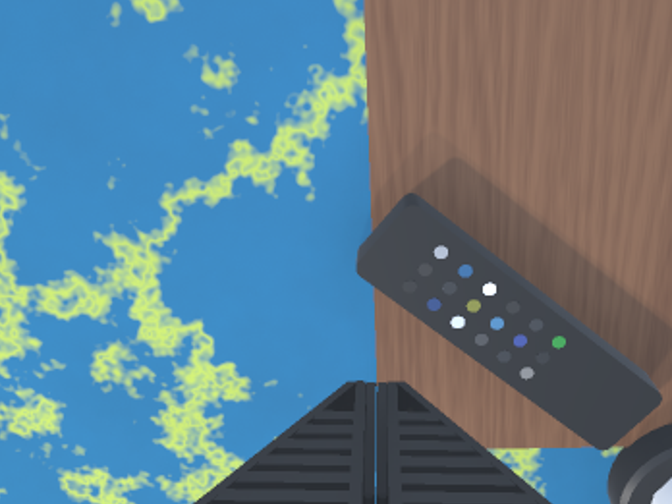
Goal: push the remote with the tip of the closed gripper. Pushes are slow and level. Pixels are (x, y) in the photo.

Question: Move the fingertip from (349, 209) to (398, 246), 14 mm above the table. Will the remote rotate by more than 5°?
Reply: No
